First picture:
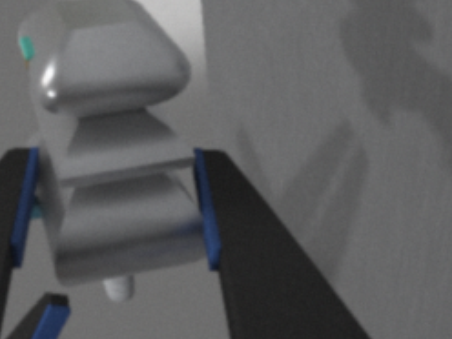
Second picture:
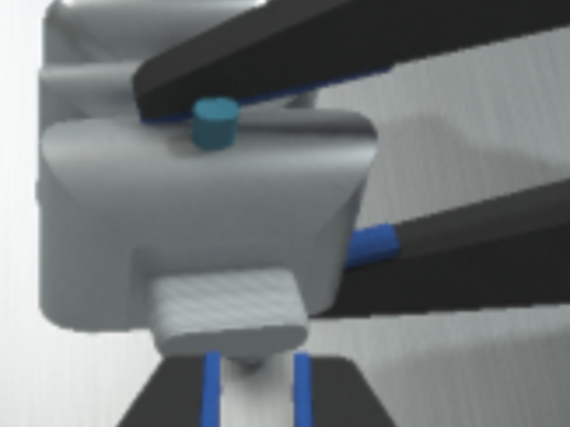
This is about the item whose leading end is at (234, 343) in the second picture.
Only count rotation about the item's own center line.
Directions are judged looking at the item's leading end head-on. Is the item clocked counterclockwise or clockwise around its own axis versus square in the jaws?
clockwise
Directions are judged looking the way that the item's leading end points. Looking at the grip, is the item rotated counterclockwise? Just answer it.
yes
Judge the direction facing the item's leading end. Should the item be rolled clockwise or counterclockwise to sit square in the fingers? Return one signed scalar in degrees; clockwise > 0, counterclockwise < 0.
-14
